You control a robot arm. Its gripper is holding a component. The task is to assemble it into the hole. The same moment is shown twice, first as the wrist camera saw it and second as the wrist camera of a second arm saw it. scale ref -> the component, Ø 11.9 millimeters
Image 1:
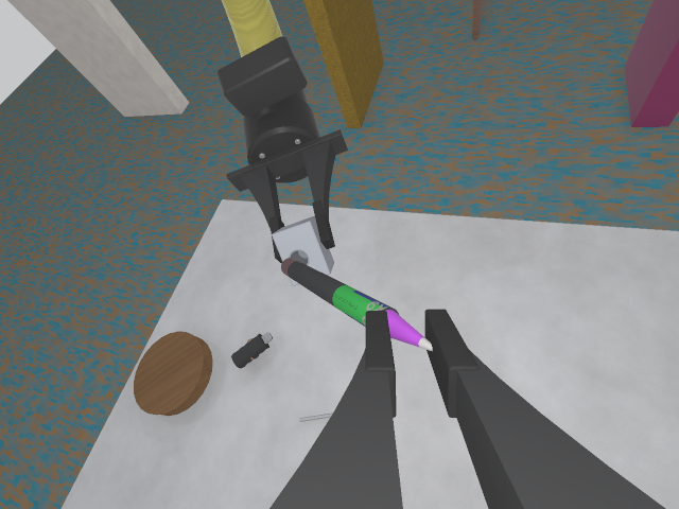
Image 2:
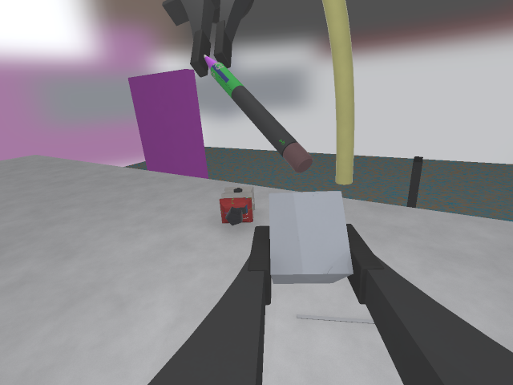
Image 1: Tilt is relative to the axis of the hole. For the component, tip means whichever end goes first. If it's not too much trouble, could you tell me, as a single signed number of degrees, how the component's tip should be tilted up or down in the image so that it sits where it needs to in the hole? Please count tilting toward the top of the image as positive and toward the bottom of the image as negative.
+2.6°
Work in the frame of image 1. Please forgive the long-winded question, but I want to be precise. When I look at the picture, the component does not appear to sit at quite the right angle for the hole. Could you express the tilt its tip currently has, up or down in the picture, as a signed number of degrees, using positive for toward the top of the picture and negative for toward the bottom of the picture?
-2.6°
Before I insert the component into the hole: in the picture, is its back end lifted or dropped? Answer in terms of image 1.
Lifted
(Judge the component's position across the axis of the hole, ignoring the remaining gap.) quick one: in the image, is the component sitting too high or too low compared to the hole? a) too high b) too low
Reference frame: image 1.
a
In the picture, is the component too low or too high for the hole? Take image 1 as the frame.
It's too high in the picture.
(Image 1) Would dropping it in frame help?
Yes
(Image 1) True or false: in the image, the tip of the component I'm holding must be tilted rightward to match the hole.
True
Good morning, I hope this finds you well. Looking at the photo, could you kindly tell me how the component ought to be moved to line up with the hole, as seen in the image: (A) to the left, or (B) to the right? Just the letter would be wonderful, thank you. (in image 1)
B
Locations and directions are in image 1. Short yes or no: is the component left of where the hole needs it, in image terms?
Yes
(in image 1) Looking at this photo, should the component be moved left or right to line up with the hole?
It should be moved right.
